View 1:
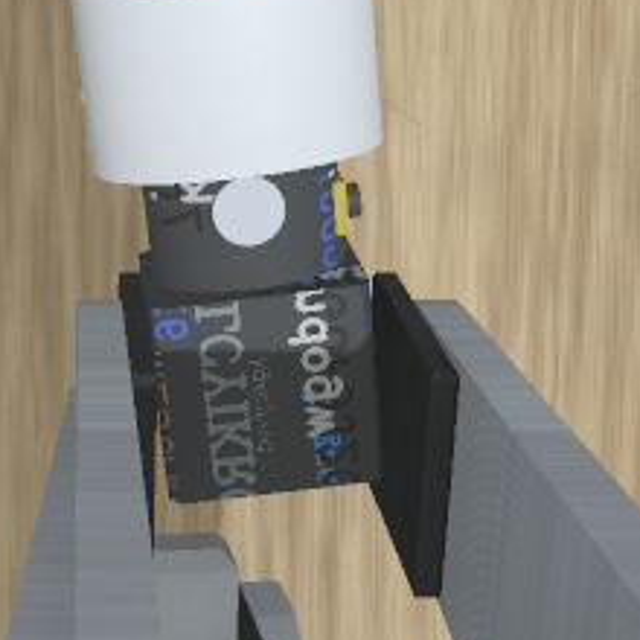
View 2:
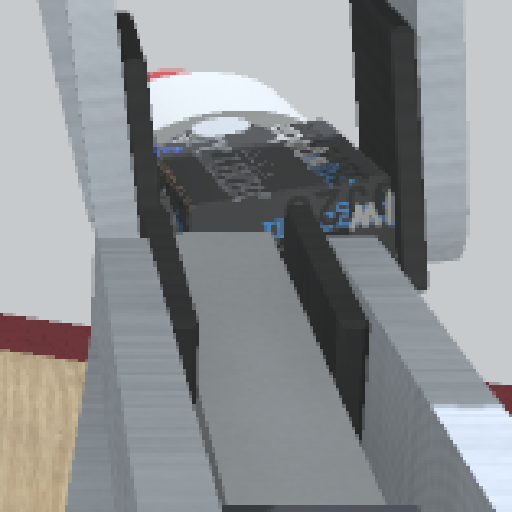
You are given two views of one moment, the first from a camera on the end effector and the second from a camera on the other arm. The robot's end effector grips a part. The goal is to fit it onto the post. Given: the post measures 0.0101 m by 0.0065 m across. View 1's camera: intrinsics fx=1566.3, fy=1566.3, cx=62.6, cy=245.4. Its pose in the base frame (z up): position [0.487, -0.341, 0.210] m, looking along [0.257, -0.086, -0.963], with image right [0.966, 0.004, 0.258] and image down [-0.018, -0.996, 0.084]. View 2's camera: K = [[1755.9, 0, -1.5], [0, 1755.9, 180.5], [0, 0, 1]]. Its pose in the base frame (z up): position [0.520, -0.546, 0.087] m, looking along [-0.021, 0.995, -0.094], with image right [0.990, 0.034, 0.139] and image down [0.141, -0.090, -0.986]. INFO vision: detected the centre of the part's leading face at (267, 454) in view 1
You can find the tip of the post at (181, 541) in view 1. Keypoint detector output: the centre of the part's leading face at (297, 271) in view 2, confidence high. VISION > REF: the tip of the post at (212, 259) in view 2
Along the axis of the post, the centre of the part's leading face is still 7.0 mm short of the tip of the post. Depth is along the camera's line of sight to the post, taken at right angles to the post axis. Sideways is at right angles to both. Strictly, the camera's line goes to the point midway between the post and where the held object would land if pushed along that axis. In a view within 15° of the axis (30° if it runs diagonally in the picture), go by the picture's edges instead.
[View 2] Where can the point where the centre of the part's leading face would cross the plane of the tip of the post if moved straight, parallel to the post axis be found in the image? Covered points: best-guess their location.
(309, 298)
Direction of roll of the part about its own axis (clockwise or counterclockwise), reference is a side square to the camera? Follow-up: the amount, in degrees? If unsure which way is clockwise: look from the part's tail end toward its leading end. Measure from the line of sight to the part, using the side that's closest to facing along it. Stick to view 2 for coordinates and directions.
counterclockwise, 32.0 degrees
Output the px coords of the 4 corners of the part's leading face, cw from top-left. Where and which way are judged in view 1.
(160, 430), (354, 407), (386, 481), (170, 507)
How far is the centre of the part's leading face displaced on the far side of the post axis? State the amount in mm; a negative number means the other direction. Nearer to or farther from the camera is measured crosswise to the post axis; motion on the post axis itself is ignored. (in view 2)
7
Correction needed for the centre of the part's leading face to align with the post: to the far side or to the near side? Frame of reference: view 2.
near side
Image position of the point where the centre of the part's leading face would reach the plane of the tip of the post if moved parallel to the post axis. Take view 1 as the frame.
(264, 517)
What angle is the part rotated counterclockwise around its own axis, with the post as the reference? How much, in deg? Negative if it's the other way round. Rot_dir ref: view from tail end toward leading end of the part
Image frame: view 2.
-6.9
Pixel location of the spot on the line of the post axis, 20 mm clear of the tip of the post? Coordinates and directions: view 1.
(187, 352)
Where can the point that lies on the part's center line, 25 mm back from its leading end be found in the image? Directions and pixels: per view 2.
(232, 192)
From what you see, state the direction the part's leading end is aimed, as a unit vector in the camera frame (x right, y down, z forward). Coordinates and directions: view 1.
[0.13, 0.94, 0.32]
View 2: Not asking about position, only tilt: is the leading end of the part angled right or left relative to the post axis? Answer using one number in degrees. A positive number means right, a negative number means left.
7.2
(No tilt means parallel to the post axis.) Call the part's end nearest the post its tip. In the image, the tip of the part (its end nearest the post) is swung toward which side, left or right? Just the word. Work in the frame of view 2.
right
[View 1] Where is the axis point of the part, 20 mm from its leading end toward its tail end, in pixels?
(248, 267)
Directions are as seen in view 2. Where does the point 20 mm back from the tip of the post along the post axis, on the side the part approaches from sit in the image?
(190, 191)
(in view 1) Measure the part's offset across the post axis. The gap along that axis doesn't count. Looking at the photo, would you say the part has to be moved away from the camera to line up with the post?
No
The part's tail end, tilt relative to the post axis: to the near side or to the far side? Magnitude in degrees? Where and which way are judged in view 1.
near side, 1.4 degrees
